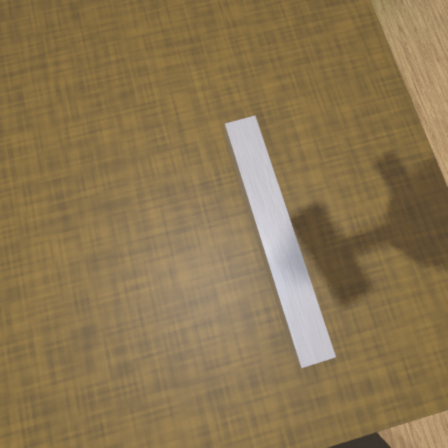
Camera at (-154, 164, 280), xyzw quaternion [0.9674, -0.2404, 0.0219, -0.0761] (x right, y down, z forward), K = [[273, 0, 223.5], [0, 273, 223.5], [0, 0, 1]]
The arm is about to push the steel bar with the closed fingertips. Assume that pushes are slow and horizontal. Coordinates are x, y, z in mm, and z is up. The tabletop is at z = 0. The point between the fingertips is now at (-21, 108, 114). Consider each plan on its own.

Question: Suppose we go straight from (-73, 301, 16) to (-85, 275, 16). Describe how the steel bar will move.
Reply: It slides along with almost no turn.

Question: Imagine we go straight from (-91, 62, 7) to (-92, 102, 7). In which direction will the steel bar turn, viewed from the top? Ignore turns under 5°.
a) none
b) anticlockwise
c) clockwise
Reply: a

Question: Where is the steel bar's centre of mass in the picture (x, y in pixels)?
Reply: (273, 234)
